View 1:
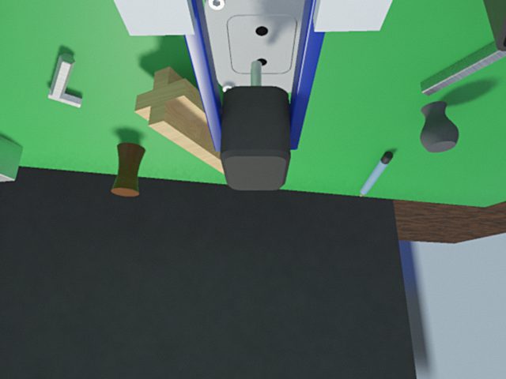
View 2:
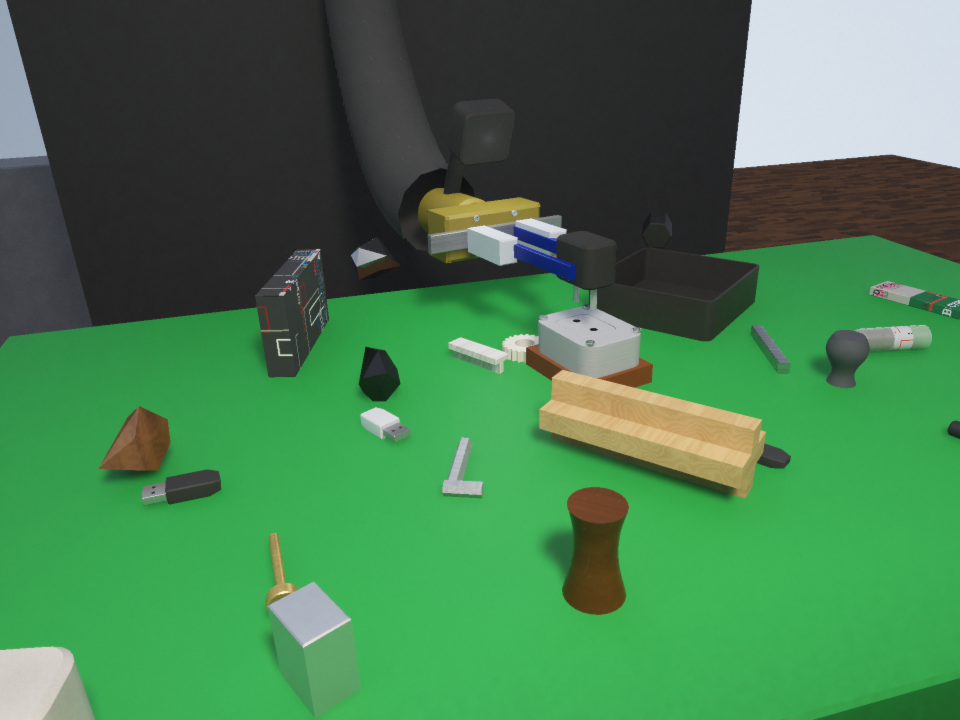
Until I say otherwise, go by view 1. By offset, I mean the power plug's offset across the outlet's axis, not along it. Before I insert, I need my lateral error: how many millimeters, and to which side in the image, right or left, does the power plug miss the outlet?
2.2 mm, left

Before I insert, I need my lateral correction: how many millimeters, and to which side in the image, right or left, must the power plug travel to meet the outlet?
2.2 mm, right

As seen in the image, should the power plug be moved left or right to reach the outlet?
Right

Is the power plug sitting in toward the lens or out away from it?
out

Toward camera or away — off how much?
1.5 mm away from the camera.

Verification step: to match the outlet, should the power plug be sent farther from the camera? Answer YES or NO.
NO
